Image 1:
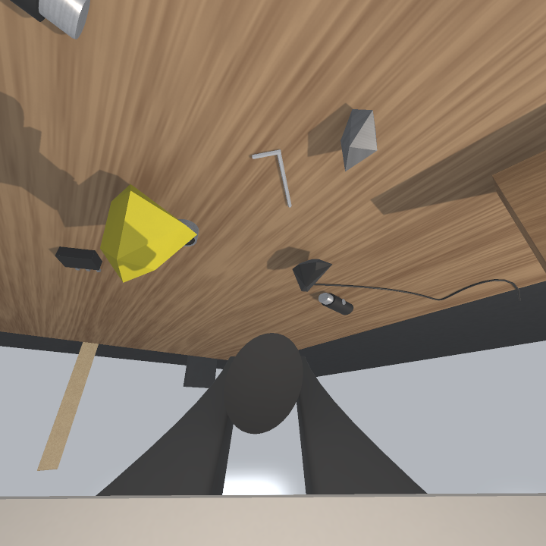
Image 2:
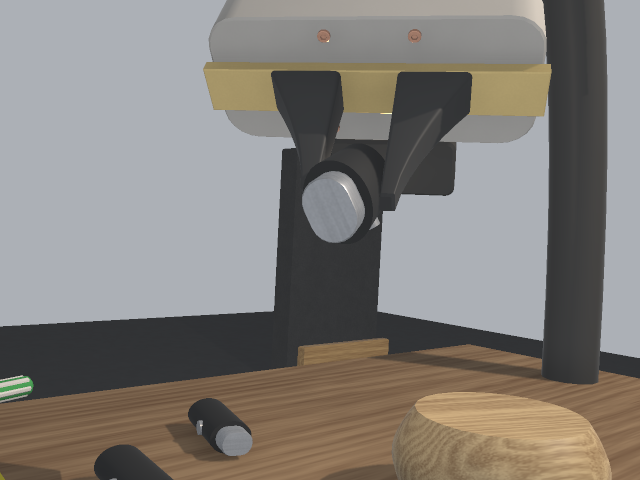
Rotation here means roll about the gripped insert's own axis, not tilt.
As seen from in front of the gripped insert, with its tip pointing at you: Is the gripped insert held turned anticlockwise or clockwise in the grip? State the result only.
anticlockwise
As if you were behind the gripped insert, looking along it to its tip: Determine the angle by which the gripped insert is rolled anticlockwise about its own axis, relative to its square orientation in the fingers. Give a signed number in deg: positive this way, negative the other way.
-26
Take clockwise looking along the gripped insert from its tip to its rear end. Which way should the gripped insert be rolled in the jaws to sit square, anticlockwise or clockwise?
clockwise
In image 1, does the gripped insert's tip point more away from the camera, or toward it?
away
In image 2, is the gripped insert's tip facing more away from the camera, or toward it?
toward
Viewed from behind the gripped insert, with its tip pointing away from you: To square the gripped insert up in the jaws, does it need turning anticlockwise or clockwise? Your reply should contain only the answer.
anticlockwise
